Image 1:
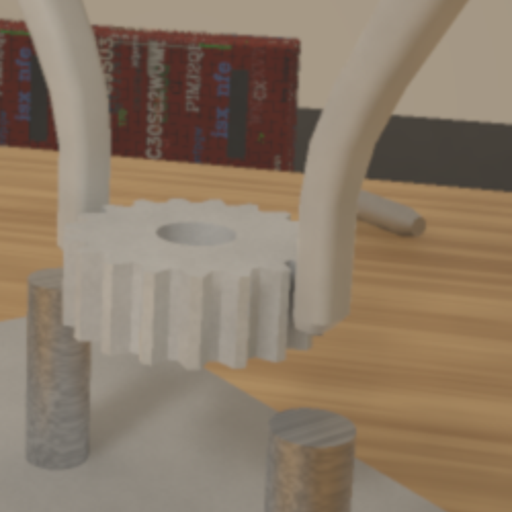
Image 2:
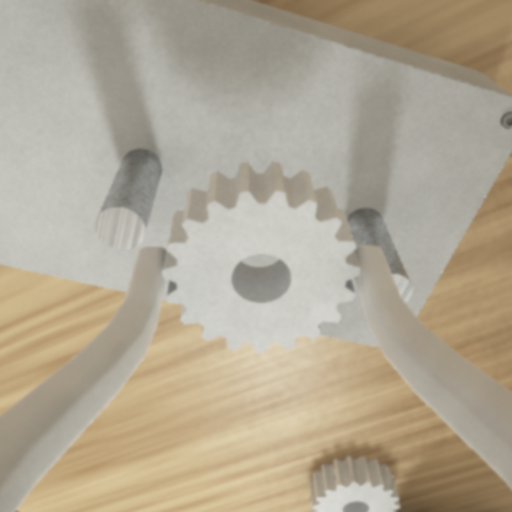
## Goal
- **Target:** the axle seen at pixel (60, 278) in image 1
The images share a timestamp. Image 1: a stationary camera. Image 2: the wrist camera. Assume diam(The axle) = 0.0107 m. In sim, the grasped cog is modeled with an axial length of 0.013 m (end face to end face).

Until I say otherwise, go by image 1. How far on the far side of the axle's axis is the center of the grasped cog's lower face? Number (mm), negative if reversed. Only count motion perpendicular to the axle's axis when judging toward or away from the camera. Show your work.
Image 1: leading end at [193, 316], axle at [60, 278]
Image 2: leading end at [259, 244], axle at [120, 229]
Let g be the gap along the axis, d the offset away from image 1's camera, and s the offset to the right in image 1
s ≈ 20.7 mm
In image 1 it looks -5.5 mm out along the axis: 0.94 g + 0.33 d - 0.02 s = -5.5
In image 2 it looks 28.5 mm across the axis (right is positive): -0.9 d + 0.44 s = 28.5
Solving: g = 2.2 mm, d = -21.5 mm
Final answer: -21.5

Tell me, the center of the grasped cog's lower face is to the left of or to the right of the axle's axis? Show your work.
Leading end at [193, 316], axle at [60, 278]
Gap along the axis ≈ 2.0 mm
Pushed straight on, it lands at [192, 330]
Its miss has a component of 133.2 px right
Scale that way ≈ 6.44 px/mm
Offset = 133.2 / 6.44 = 20.7 mm
Final answer: right

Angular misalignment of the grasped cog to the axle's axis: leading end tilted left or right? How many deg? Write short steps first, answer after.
Leading end at [193, 316]
10 mm back along its center line: [195, 251]
If it were straight, that would be at [195, 251]
The difference has a component of 0.0 px left
At about 6.88 px/mm, that's 0.0 / 6.88 = 0.0 mm
Its back end leans asin(0.0 / 10) = 0° that way
Final answer: 0°
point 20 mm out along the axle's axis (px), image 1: [62, 159]
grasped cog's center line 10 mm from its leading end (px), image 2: [260, 271]
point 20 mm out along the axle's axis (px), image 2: [100, 284]
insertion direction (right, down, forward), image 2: [-0.01, -0.53, 0.85]
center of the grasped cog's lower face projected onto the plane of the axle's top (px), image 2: [259, 239]
